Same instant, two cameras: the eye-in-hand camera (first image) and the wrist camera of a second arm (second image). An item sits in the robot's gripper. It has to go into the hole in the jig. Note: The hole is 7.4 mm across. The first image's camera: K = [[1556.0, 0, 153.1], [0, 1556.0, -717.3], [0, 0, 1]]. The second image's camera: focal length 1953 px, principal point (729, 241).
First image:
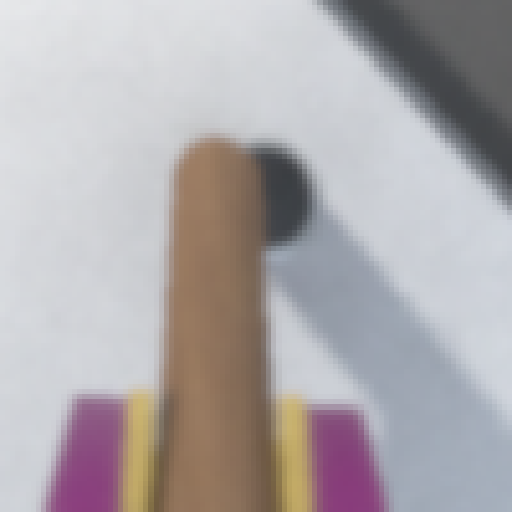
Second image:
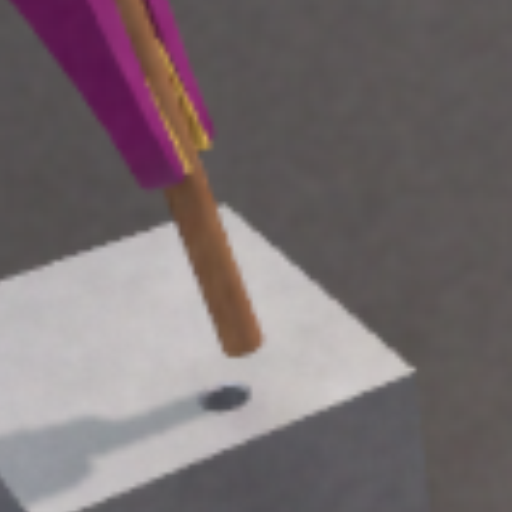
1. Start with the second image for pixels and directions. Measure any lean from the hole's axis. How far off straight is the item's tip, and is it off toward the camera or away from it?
4°, toward the camera
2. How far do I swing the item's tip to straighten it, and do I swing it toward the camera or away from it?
4°, away from the camera
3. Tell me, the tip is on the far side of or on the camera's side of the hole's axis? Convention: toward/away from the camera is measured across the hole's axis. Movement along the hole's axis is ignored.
Far side
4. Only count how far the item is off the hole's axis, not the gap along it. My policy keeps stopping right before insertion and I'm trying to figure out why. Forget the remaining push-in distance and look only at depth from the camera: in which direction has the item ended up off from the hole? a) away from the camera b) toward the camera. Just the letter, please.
a
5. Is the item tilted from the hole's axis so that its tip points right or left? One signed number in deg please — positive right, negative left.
9
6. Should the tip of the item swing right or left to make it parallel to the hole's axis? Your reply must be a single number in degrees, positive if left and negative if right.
9
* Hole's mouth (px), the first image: (268, 200)
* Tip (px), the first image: (216, 183)
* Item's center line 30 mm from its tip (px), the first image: (216, 417)
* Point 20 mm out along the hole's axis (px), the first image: (278, 277)
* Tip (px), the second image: (243, 345)
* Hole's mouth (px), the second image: (225, 396)
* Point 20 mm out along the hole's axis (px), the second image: (207, 294)
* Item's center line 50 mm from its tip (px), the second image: (144, 74)
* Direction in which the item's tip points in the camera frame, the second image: [0.18, 0.85, 0.49]
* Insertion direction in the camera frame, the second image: [0.01, 0.86, 0.52]
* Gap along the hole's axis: 7 mm
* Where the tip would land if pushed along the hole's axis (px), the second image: (249, 382)
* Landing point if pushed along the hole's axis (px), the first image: (216, 160)
